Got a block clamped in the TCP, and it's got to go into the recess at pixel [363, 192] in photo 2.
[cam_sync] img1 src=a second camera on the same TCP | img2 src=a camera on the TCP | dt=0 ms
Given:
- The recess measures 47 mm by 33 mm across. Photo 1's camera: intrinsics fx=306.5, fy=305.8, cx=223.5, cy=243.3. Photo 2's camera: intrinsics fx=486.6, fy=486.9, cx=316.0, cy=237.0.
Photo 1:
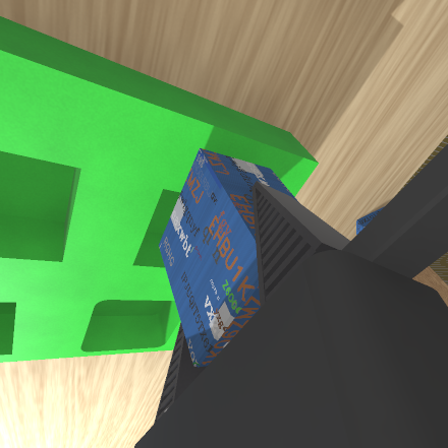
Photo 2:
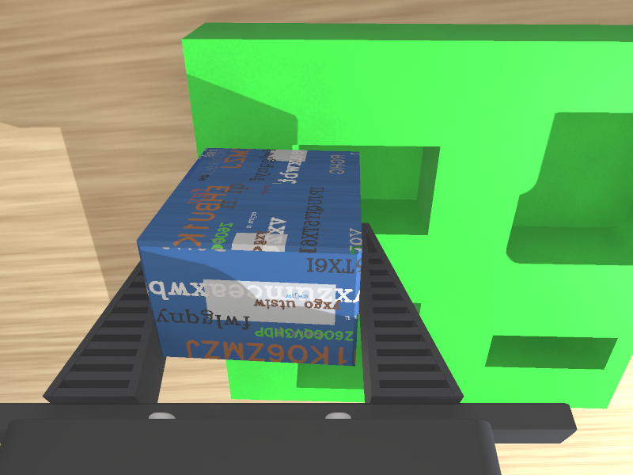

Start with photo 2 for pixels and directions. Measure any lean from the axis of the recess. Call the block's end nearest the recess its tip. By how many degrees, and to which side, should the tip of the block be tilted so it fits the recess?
2° to the left
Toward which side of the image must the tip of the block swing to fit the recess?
Left
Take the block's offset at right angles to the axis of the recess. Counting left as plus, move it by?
-25.8 mm
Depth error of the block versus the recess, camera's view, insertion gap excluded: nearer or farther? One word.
nearer
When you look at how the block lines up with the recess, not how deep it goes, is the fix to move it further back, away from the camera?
Yes
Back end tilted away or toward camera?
toward
